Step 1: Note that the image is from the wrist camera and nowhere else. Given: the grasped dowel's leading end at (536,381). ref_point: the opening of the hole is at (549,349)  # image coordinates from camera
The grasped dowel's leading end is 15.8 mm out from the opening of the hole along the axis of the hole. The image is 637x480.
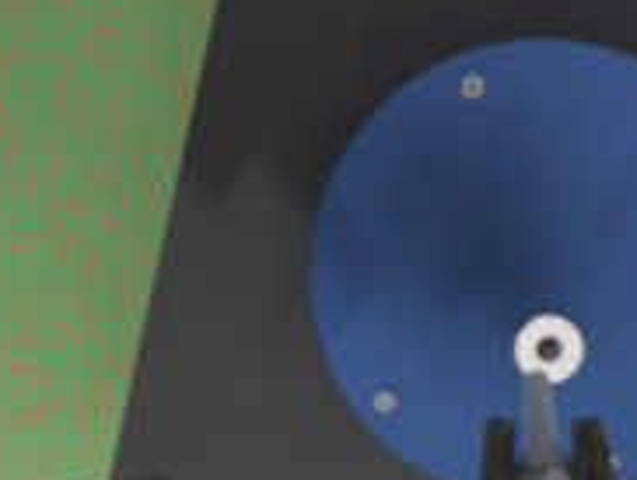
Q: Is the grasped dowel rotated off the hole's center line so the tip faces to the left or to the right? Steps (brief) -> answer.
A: Tip at (536,381)
50 mm back along its center line: (541,444)
If it were straight, that would be at (549,447)
The difference has a component of 7.8 px to the left
At about 5.67 px/mm, that's 7.8 / 5.67 = 1.4 mm
Its rear end leans asin(1.4 / 50) = 2° that way, so its tip points to the right
Final answer: Right
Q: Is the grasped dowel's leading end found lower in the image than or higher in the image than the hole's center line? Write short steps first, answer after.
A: Tip at (536,381), hole at (549,349)
Gap along the axis ≈ 15.8 mm
Pushed straight in, it lands at (533,366)
Its miss has a component of 16.5 px toward the bottom of the picture
Scale that way ≈ 4.17 px/mm
Offset = 16.5 / 4.17 = 4.0 mm
Final answer: Lower
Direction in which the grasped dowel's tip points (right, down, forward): [0.00, -0.22, 0.98]
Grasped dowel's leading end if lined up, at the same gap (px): (553,364)
